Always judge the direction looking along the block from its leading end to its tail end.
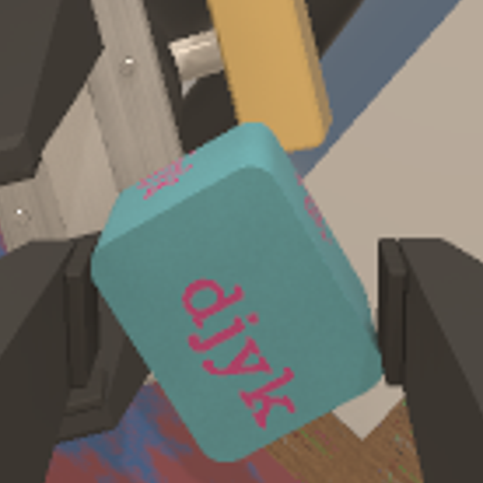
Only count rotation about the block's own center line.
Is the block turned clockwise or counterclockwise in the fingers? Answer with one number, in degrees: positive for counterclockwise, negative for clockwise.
-30
